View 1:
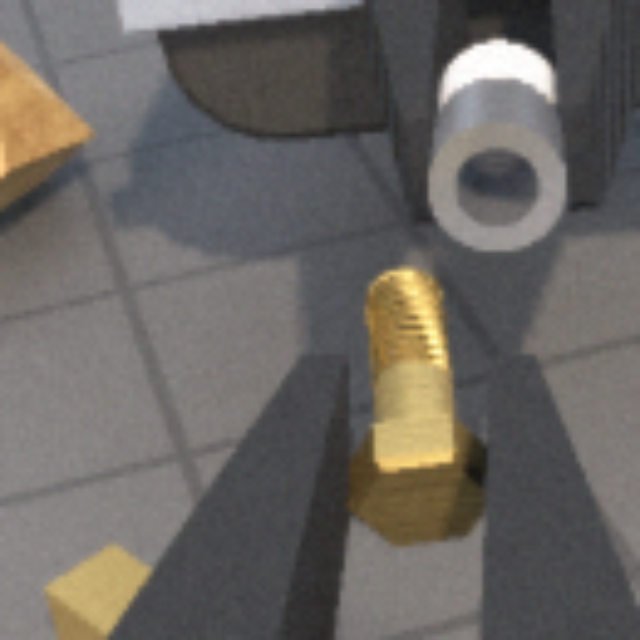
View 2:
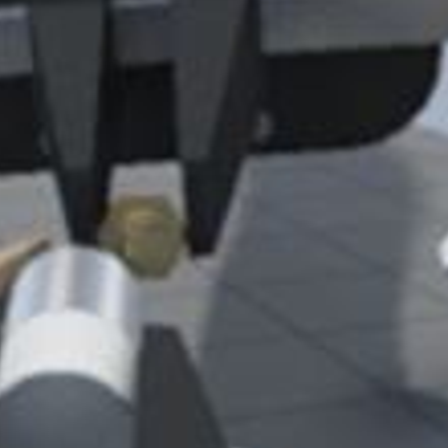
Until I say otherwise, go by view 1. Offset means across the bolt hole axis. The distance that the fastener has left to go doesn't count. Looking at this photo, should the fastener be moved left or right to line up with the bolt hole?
It should be moved right.

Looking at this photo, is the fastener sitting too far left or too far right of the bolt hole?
It's sitting too far left.

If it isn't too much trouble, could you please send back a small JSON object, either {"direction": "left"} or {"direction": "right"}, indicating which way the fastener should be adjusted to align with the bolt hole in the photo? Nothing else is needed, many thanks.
{"direction": "right"}

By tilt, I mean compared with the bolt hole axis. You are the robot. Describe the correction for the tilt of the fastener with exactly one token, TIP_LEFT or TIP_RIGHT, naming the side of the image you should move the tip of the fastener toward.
TIP_RIGHT

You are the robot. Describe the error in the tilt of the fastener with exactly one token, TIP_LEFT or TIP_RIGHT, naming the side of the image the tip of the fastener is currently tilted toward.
TIP_LEFT

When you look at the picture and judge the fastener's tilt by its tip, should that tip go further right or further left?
The tip should go further right.

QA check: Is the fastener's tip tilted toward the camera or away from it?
The tip is tilted 18° toward the camera.

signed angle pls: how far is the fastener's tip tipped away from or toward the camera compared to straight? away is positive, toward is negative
-18°

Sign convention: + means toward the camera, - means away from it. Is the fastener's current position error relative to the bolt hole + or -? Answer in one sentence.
The error is -.

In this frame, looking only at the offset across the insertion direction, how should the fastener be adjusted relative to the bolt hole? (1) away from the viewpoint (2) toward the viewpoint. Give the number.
2

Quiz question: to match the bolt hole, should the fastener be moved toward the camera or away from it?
Toward it
